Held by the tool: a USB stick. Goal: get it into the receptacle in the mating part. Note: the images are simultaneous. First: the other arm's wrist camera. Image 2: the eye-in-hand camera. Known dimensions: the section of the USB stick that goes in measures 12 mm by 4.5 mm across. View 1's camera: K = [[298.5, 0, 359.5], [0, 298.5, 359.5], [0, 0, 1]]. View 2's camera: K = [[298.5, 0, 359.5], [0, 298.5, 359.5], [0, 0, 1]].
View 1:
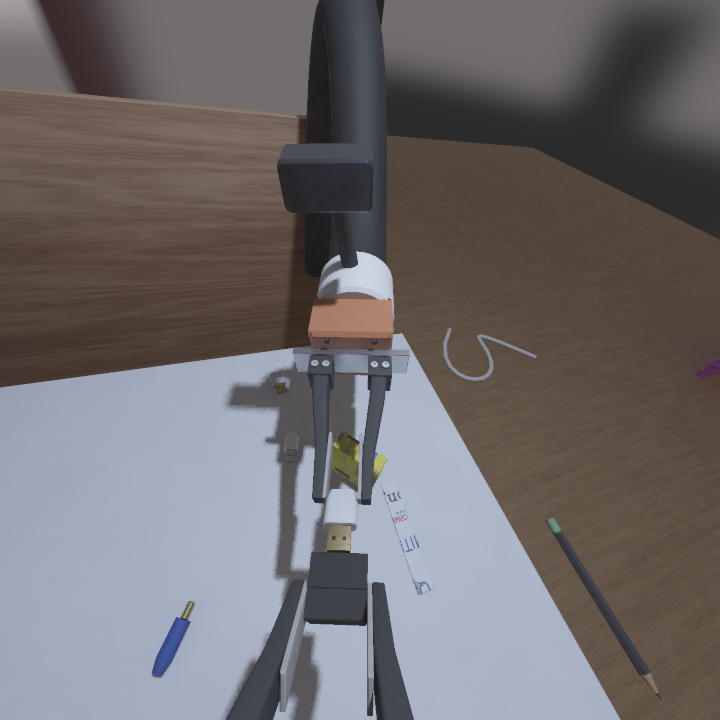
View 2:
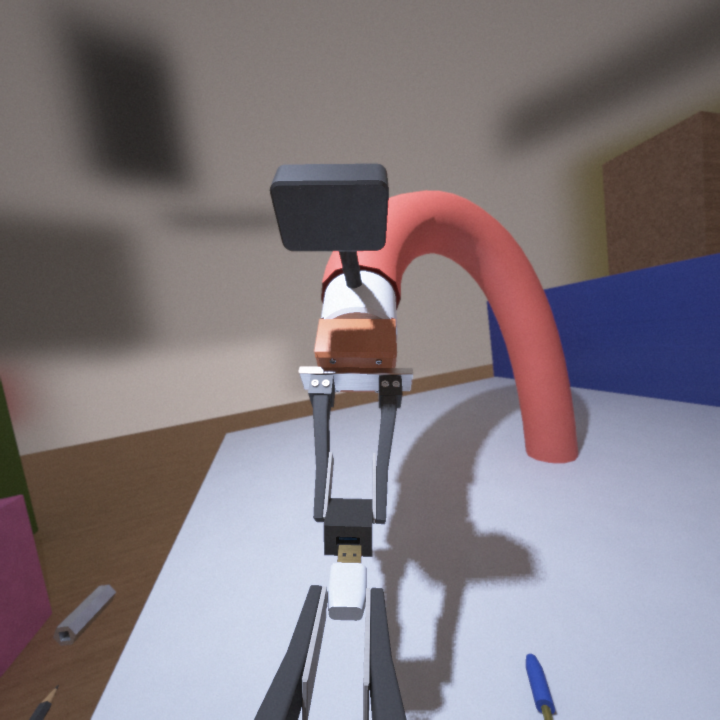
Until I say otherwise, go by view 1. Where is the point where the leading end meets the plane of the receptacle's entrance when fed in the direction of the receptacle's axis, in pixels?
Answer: (337,558)

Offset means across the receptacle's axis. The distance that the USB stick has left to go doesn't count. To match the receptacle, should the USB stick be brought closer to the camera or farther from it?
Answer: Closer

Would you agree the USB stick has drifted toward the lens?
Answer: No

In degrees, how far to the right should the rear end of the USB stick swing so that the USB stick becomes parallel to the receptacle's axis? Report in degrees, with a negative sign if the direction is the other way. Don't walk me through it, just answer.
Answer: 0

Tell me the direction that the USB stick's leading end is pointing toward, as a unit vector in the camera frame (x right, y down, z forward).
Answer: [-0.02, 0.59, -0.81]

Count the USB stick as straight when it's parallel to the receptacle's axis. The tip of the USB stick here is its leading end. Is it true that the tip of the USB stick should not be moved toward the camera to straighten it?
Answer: Yes

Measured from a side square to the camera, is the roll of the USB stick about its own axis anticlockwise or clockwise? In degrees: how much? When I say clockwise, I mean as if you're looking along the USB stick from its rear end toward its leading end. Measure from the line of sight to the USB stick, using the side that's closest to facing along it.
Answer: clockwise, 4°

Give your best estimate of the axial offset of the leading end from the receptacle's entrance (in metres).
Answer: 0.0023 m

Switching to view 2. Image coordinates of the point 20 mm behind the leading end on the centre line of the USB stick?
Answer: (347,587)

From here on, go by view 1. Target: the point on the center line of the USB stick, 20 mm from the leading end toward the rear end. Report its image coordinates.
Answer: (341,512)

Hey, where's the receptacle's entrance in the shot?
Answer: (340,557)

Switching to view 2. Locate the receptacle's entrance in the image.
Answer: (347,541)

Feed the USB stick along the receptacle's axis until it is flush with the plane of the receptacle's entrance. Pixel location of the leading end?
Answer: (350,544)

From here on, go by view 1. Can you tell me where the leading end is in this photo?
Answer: (338,552)

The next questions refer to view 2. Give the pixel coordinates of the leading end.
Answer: (350,548)

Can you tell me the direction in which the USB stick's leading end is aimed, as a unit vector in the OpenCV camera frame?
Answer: [0.03, -0.31, 0.95]

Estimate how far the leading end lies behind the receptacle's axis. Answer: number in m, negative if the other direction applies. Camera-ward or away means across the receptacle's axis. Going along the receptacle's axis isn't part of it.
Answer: 0.0018

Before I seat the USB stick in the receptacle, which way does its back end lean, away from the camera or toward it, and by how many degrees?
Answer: Away from the camera, by 9 degrees.

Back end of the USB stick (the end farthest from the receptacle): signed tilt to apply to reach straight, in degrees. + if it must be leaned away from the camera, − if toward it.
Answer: -9°
